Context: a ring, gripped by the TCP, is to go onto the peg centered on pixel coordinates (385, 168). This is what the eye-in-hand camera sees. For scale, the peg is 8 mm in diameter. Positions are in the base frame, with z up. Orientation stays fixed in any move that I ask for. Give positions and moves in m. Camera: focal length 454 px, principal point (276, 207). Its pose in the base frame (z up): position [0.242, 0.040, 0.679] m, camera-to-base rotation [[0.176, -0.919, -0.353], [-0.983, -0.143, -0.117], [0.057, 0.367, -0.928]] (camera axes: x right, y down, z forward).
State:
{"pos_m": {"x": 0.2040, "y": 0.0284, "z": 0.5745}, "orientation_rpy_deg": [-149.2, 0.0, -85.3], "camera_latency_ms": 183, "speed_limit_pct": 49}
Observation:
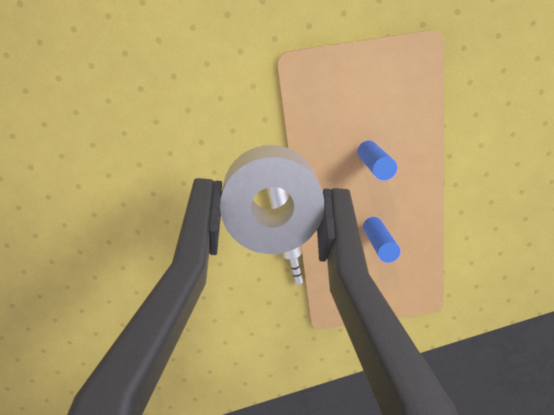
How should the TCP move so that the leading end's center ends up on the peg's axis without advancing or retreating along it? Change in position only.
{"x": 0.0031, "y": -0.0388, "z": 0.0000}
